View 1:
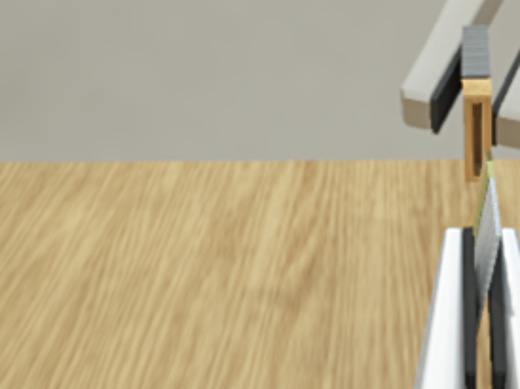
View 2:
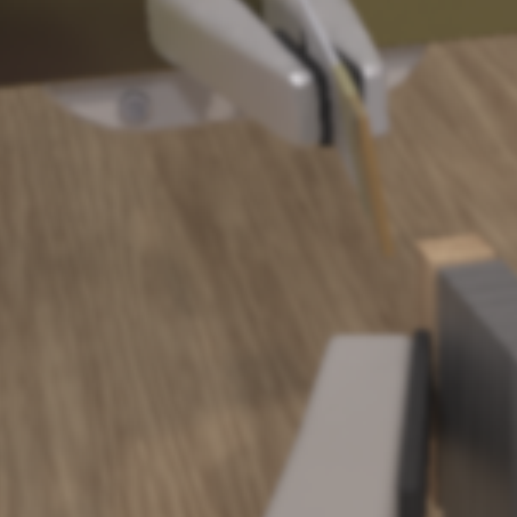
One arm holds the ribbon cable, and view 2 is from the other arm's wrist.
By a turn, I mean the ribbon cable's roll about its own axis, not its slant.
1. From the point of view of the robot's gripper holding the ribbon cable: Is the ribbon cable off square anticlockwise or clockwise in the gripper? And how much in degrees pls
10 degrees clockwise
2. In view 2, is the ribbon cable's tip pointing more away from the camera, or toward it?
Toward
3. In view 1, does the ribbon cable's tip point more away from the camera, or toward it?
Away
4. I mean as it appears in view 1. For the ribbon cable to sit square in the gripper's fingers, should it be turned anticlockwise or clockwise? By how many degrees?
10 degrees anticlockwise
